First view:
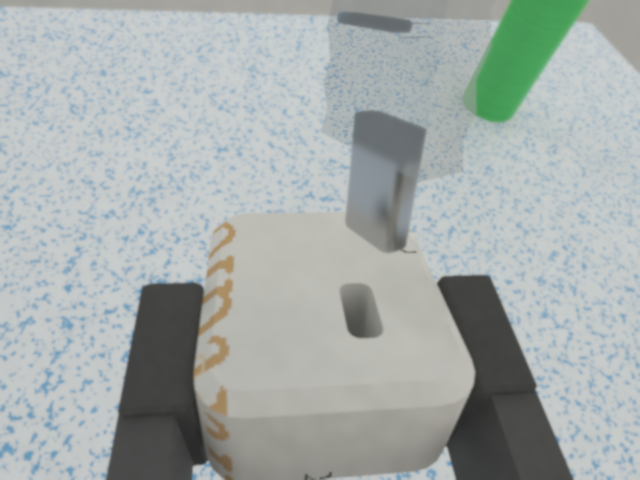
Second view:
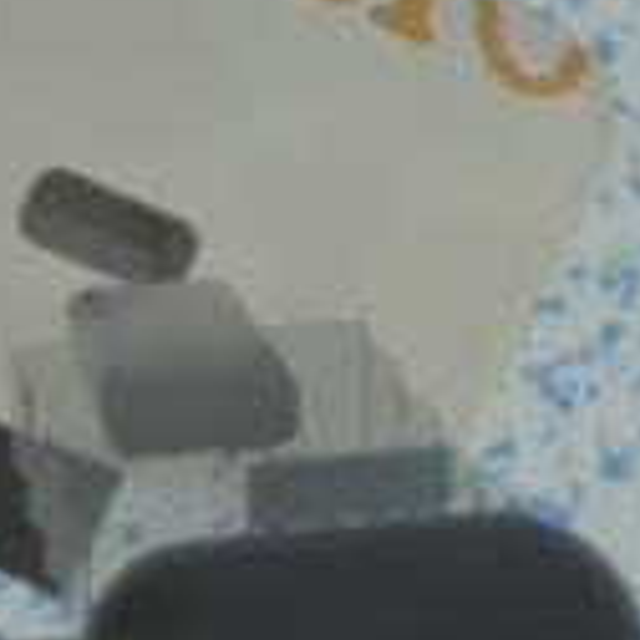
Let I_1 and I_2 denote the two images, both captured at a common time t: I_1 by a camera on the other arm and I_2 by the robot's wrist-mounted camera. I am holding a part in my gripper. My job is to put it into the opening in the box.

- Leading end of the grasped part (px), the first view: x=374, y=235
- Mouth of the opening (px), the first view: x=360, y=308
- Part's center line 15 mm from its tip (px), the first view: x=392, y=99
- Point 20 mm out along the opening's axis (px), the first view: x=386, y=161
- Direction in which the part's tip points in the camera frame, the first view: [-0.05, 0.87, 0.49]
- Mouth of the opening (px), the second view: x=109, y=233
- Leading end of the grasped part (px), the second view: x=152, y=315
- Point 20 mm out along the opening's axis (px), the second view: x=128, y=348
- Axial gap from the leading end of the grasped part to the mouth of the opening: 10 mm
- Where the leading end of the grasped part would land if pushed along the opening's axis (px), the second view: x=141, y=263
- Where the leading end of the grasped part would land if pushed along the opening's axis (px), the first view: x=363, y=296

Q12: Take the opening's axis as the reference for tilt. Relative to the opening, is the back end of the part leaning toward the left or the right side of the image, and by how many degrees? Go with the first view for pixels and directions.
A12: Toward the left side, 2 degrees

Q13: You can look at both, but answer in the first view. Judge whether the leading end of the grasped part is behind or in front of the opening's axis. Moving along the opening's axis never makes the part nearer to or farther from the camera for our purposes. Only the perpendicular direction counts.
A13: Behind

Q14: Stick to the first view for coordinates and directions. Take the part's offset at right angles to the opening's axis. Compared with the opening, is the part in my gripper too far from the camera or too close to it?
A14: It's too far from the camera.

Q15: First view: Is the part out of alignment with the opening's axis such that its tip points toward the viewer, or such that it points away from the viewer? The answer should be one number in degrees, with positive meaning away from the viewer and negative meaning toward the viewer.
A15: -7

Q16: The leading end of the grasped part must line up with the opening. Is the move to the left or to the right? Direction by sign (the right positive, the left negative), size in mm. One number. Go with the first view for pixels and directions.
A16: 0

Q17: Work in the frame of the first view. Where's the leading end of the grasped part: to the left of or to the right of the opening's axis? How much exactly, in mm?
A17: 0 mm

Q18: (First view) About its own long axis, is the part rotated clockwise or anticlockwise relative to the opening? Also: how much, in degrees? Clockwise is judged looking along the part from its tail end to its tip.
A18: 26 degrees anticlockwise

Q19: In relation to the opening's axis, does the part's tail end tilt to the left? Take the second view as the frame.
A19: No

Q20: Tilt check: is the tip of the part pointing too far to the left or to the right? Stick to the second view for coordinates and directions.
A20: left
